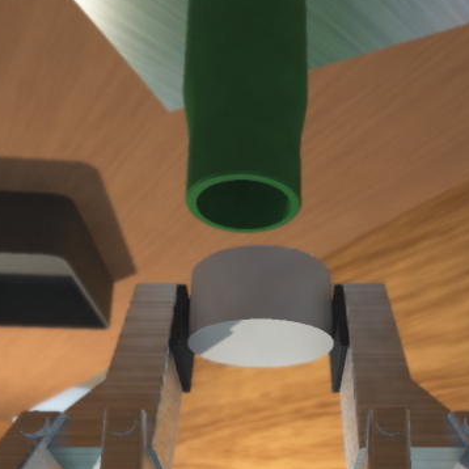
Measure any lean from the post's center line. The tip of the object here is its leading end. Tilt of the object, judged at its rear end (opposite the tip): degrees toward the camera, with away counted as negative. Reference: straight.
3°

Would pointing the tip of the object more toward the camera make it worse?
No

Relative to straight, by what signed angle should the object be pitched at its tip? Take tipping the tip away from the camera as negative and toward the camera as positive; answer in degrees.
+3°

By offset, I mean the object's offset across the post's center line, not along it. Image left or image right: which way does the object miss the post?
Image right

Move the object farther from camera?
No
